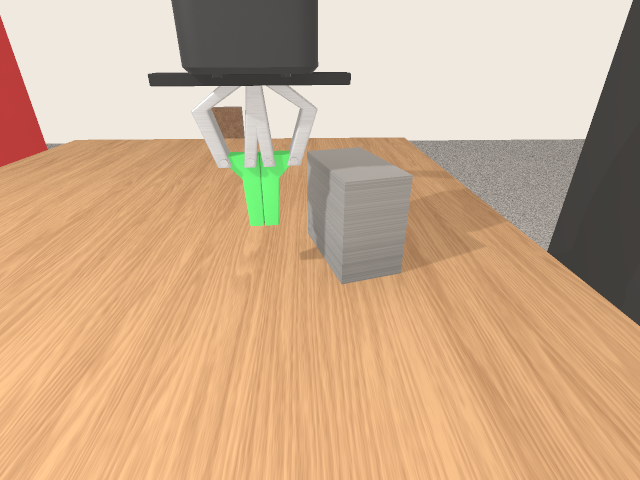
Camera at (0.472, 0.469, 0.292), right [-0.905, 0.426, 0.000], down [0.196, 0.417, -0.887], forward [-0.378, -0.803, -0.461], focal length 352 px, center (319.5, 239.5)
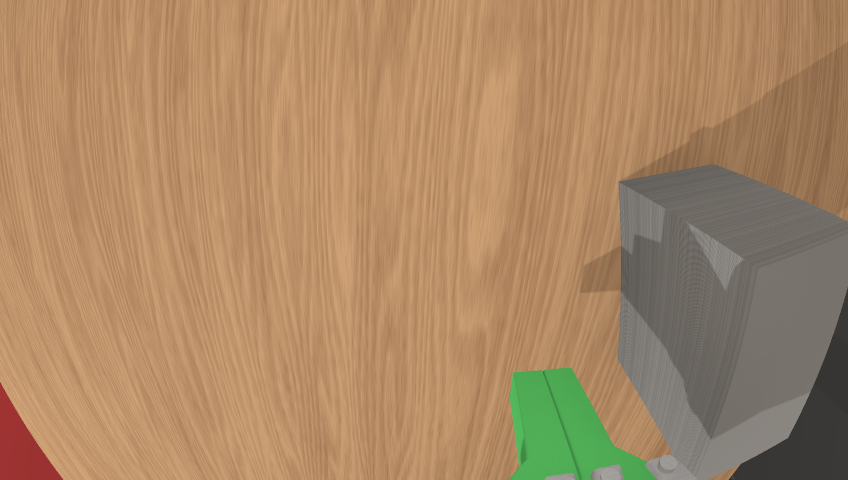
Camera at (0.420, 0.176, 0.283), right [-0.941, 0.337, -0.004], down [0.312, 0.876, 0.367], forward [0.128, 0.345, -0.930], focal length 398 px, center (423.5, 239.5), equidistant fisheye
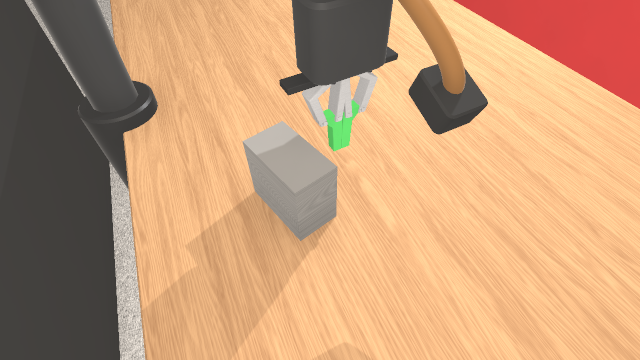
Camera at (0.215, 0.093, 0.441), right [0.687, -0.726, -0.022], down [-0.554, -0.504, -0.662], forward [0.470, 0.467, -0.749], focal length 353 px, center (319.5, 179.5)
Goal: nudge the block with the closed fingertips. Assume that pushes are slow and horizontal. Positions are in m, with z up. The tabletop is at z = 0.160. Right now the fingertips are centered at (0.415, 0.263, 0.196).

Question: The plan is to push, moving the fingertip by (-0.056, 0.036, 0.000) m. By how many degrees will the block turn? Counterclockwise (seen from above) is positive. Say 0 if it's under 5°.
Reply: 40

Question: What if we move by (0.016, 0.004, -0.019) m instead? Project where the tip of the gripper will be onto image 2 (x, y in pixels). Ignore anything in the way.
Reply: (484, 369)

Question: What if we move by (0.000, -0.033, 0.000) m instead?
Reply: (517, 294)
